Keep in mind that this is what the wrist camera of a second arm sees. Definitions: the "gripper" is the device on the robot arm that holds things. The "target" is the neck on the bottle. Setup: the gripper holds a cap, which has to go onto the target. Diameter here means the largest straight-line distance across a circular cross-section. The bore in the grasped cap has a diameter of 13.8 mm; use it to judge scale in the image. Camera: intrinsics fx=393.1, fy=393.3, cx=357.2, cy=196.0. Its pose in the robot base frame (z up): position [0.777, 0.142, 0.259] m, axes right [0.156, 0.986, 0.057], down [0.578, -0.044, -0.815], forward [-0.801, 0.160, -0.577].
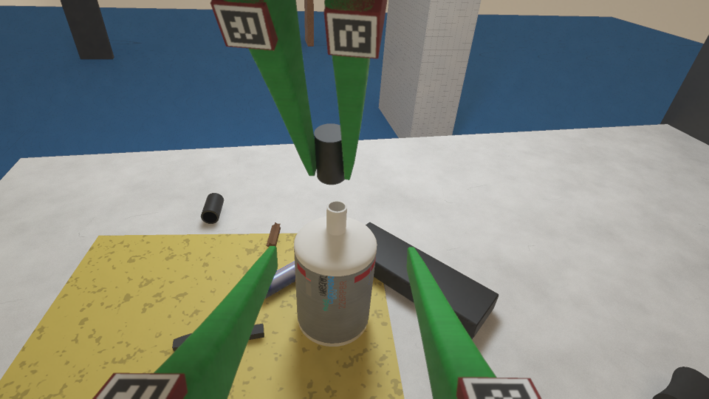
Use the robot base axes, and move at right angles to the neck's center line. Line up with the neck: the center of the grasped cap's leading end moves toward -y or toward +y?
+y

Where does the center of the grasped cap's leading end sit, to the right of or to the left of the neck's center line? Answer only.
left

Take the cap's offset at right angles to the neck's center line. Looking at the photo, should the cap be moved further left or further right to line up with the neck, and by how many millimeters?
Further right, 3.8 mm

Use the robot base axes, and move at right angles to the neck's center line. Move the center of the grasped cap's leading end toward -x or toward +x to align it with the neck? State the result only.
-x

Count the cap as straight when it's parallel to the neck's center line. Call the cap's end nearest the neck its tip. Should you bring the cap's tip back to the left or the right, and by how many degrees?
The left, 2°

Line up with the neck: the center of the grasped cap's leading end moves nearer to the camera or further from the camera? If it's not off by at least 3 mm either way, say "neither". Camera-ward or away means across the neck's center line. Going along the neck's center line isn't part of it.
further

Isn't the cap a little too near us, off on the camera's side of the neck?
Yes

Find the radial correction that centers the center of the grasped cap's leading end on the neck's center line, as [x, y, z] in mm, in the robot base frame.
[-4.6, 4.4, 0.0]

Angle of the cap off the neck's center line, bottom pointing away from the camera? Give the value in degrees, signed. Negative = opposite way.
8

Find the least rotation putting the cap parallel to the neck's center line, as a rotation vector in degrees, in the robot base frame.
[-3, -8, 0]

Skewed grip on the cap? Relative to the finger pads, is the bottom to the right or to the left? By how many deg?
0°

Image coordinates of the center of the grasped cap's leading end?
[331, 175]

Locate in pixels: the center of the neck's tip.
[336, 206]

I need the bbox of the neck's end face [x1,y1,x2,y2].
[326, 200, 347, 212]

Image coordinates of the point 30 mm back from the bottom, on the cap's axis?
[330, 133]

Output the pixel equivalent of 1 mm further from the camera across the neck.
0.9

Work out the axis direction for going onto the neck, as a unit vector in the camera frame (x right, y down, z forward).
[-0.06, 0.81, 0.58]

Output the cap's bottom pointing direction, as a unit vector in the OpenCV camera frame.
[-0.02, 0.72, 0.69]

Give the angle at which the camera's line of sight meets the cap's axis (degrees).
49°

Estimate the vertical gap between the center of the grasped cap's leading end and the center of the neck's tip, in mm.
26.4 mm

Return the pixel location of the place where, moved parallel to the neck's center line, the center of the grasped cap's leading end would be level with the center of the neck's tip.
[330, 211]

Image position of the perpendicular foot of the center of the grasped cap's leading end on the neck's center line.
[338, 171]
